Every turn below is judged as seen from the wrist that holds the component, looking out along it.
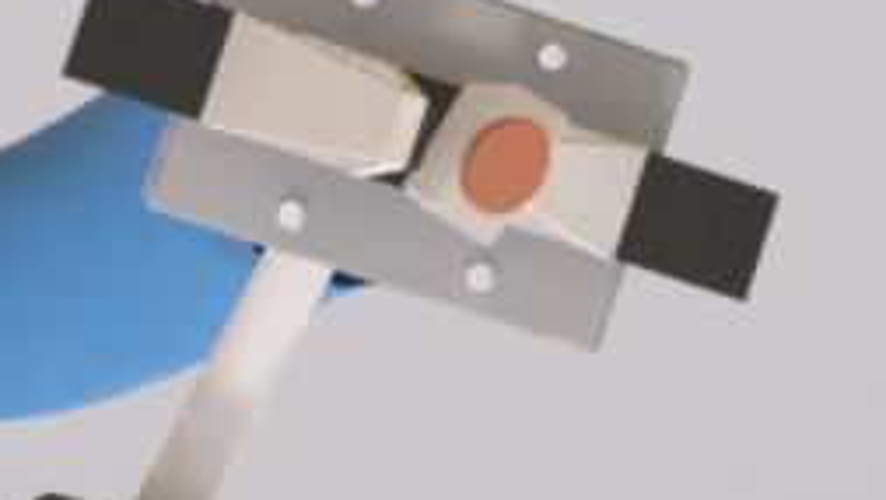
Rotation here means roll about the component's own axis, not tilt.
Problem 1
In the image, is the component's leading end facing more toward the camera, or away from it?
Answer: toward
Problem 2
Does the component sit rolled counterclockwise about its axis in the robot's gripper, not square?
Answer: yes
